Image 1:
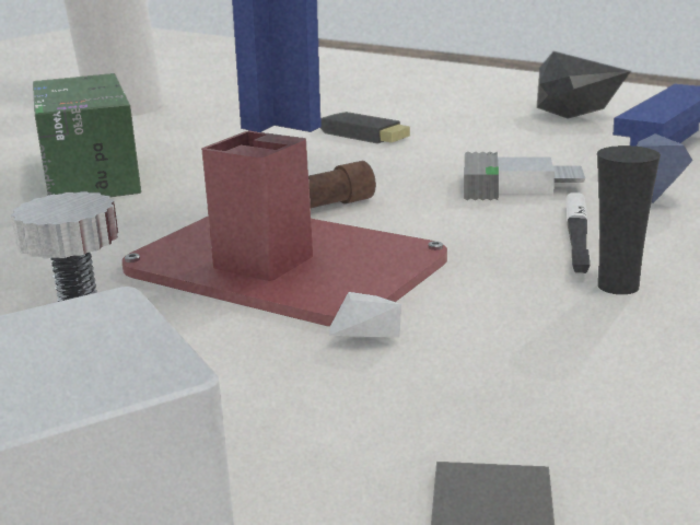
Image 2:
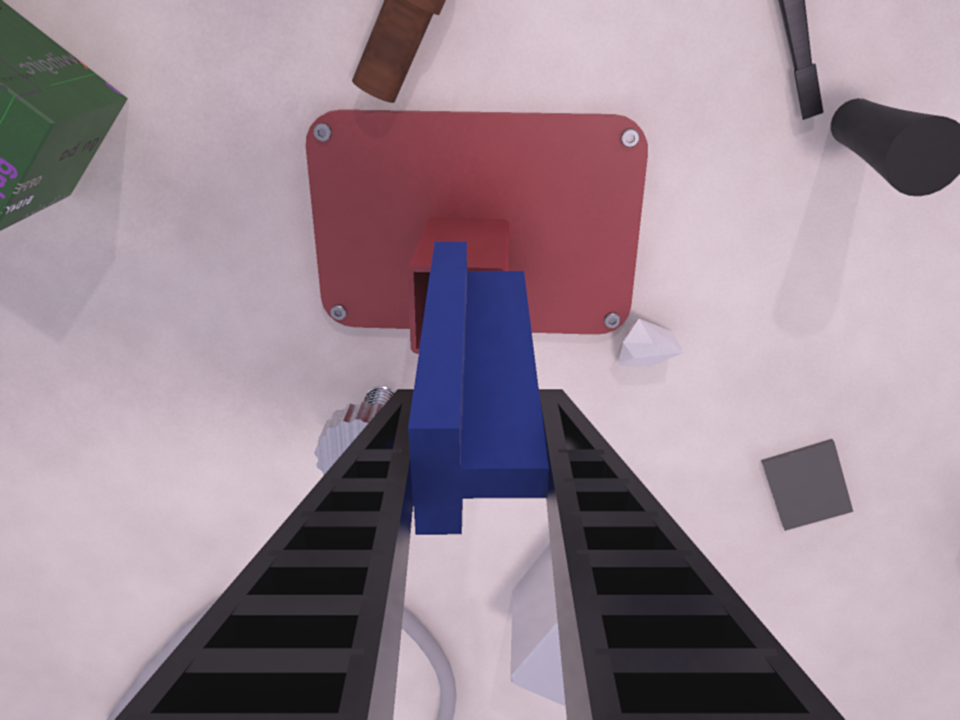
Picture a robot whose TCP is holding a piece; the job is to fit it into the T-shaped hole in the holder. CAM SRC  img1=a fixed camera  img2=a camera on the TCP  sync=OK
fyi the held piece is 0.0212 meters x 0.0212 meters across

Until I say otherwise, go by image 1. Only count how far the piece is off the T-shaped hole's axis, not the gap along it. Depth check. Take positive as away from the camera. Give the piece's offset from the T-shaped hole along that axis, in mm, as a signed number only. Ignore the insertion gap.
+4.3
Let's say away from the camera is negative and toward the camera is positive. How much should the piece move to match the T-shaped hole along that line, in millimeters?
+4.3 mm
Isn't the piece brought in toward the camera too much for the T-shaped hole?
No
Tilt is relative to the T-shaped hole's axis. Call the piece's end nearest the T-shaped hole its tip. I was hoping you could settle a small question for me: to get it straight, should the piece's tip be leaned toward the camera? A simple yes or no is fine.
Yes
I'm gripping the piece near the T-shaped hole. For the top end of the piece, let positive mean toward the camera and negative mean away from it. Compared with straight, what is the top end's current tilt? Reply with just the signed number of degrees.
4
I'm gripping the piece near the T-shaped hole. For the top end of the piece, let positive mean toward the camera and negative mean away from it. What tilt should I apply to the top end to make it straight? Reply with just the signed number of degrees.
-4
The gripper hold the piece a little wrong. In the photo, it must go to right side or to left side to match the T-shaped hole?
Left side
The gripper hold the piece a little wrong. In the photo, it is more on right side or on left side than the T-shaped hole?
Right side
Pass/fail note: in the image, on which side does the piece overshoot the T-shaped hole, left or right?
Right
